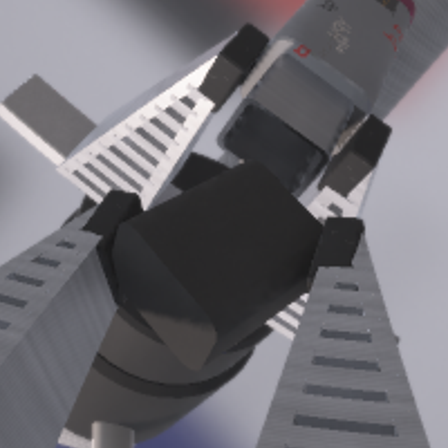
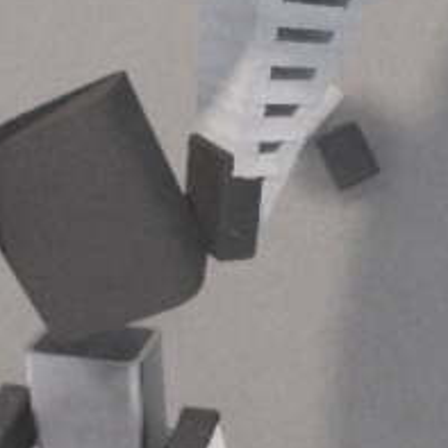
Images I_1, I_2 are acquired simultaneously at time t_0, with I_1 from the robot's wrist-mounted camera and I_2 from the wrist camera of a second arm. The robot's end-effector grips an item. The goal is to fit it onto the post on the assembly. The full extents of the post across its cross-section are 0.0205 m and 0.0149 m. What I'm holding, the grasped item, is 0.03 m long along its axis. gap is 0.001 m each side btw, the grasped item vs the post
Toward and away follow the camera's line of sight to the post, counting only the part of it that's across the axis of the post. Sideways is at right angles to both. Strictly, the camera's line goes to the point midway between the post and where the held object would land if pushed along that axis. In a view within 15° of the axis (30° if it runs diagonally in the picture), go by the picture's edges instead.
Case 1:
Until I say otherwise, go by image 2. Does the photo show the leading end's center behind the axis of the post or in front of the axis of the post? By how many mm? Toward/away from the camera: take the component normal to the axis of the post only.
in front, 8.1 mm
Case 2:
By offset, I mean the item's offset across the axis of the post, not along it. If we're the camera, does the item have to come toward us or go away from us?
away from us
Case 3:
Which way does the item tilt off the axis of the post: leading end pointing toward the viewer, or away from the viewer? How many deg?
away, 3°
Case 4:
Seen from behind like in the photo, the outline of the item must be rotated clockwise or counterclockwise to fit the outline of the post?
clockwise
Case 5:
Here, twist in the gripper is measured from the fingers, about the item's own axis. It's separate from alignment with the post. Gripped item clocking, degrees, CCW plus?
-31°
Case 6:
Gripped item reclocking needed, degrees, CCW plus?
+31°
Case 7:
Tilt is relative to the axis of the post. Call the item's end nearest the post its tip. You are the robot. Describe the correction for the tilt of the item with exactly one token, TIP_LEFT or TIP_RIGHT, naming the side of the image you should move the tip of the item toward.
TIP_LEFT
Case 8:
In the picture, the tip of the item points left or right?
right
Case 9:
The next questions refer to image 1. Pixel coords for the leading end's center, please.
(279, 225)
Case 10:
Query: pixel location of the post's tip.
(271, 149)
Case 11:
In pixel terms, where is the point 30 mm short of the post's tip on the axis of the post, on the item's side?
(213, 240)
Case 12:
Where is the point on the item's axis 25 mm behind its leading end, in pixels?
(180, 286)
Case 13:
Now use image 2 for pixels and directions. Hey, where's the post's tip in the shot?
(93, 339)
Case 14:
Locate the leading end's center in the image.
(133, 292)
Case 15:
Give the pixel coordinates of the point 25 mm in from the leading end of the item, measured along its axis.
(54, 146)
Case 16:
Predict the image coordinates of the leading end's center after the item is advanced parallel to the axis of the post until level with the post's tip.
(137, 359)
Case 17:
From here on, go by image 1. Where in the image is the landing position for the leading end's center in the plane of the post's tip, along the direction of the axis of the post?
(296, 192)
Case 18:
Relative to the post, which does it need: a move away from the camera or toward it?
toward
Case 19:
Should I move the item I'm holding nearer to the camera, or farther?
I should move it nearer.
